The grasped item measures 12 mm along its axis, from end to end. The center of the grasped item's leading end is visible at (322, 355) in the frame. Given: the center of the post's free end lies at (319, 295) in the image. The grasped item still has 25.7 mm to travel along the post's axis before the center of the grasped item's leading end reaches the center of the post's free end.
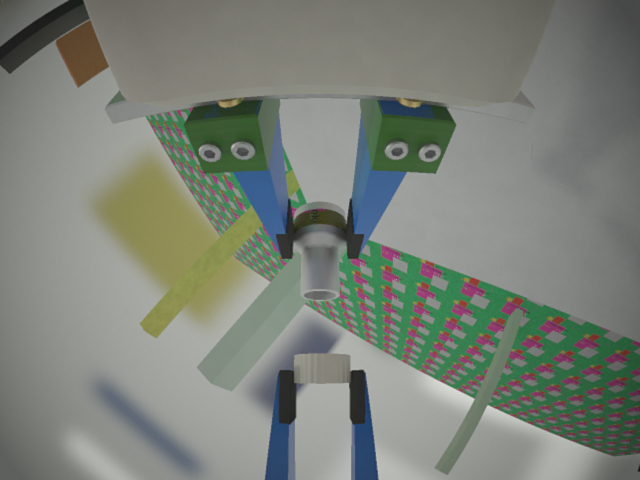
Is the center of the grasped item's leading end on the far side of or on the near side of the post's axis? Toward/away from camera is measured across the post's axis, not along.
far side
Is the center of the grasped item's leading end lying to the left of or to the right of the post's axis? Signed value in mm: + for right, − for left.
1
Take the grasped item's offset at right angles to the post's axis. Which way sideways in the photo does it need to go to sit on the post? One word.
left
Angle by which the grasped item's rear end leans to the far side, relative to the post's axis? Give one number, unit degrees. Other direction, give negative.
0
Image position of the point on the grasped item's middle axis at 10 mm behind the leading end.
(322, 379)
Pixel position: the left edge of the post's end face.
(300, 295)
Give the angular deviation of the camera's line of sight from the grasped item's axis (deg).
86°
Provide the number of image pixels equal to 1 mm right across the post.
2.3
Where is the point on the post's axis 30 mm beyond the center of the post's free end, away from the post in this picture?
(319, 365)
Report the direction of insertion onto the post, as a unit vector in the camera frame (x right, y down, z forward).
[0.00, -0.88, 0.47]
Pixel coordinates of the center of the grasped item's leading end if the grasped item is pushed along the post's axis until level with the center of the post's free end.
(322, 297)
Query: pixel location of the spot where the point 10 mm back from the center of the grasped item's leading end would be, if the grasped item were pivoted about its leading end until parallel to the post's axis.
(322, 379)
